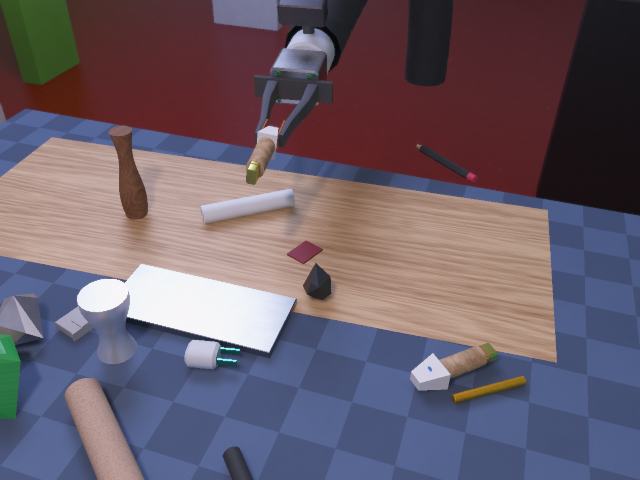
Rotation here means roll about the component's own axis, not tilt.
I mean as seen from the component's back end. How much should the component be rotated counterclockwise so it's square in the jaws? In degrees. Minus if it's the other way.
-7.5
